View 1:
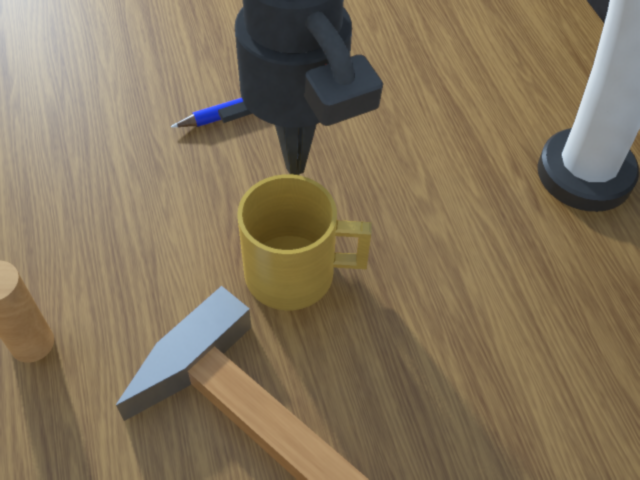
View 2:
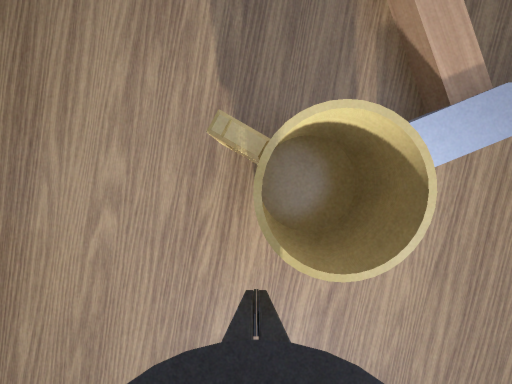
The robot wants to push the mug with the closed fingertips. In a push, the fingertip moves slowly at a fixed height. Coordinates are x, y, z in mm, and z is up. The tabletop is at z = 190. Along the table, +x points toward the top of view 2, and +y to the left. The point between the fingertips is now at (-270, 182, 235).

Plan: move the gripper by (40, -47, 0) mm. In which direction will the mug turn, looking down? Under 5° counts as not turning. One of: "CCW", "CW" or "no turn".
CCW

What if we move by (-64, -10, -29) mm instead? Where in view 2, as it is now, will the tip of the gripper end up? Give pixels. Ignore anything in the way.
(269, 365)

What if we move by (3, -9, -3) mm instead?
(271, 291)

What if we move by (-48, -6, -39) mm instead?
(264, 334)

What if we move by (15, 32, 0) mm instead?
(201, 274)

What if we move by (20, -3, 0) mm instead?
(260, 265)

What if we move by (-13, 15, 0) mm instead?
(230, 319)
